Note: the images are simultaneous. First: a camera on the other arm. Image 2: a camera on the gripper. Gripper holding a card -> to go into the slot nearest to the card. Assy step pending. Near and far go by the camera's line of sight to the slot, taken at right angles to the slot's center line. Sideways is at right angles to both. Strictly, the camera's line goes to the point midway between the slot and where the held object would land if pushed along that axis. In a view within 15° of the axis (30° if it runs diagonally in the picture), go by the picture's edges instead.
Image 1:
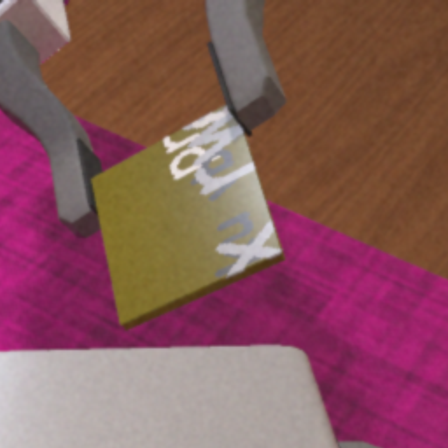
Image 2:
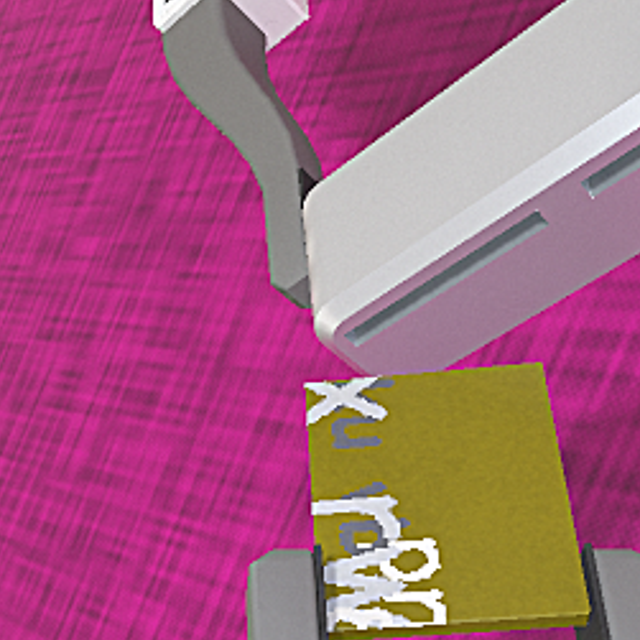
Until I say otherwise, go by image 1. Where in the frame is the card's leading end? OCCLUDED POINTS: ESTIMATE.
[199, 294]

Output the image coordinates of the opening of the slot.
[189, 362]

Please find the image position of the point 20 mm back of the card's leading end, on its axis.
[174, 197]

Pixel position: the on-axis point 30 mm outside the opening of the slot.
[153, 220]

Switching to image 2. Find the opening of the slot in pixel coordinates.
[441, 282]

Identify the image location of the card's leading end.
[421, 379]

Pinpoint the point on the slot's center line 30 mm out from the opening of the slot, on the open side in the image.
[479, 507]

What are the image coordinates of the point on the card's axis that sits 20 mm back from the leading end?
[440, 527]

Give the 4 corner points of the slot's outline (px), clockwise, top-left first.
[343, 335], [537, 210], [550, 224], [356, 346]

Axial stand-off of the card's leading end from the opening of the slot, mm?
12.1 mm

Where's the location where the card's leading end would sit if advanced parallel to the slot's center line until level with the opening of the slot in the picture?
[408, 293]

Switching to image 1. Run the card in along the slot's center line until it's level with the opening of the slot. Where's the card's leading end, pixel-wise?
[216, 356]

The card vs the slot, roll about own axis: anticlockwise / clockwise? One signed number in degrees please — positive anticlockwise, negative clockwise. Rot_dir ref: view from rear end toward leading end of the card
-36

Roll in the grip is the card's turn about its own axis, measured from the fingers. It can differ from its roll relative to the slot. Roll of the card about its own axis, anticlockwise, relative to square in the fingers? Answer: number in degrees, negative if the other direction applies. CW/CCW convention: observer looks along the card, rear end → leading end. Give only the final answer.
8

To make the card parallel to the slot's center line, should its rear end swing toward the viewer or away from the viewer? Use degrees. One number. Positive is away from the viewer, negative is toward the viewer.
4

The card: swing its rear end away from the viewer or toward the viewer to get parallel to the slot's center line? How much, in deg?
away, 4°
